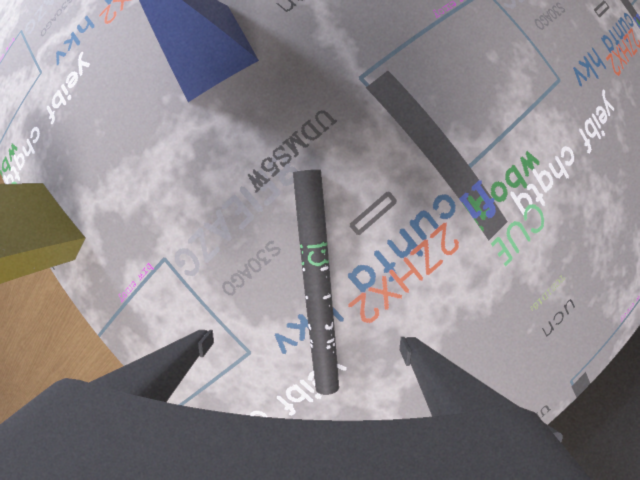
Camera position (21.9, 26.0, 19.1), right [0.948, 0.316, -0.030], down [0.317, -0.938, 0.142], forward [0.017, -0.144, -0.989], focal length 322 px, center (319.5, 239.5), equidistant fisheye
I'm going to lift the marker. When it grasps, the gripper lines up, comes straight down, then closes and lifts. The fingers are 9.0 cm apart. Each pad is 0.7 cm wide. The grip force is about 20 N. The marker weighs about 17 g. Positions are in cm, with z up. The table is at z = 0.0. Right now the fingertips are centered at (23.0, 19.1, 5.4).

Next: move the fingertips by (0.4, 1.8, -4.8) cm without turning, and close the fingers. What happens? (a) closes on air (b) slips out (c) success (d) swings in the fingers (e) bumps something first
c

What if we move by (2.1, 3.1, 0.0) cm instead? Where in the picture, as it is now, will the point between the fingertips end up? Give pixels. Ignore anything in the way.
(370, 297)

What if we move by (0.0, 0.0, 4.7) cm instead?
(295, 401)
